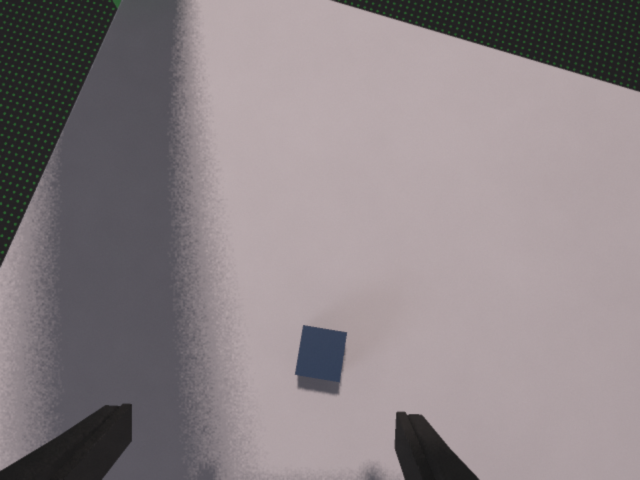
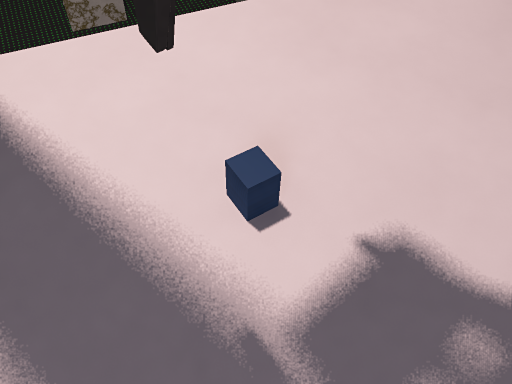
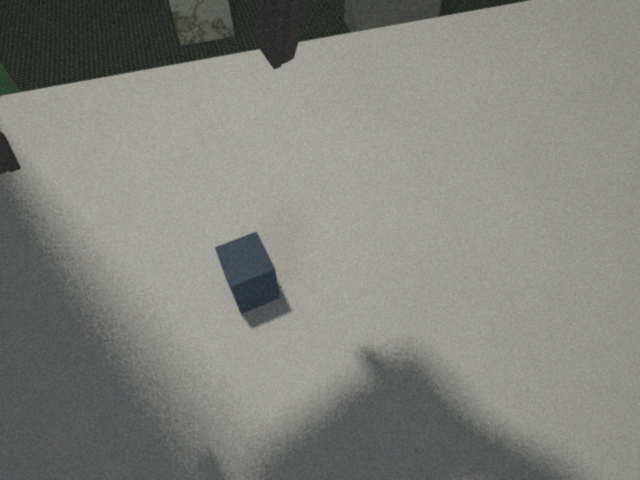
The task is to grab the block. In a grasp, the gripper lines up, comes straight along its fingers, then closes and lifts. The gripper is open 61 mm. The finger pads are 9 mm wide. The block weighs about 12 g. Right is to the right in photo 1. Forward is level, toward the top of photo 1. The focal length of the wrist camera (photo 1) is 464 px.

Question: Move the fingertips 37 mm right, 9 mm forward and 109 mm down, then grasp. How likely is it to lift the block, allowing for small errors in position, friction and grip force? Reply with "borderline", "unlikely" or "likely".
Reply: borderline

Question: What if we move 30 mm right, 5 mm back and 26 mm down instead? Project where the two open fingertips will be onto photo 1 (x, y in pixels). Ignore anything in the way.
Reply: [271, 422] and [483, 428]

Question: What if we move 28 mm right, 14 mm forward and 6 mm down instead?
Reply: [257, 358] and [498, 365]

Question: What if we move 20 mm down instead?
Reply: [160, 407] and [381, 413]

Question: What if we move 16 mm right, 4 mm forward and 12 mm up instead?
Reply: [187, 411] and [477, 419]
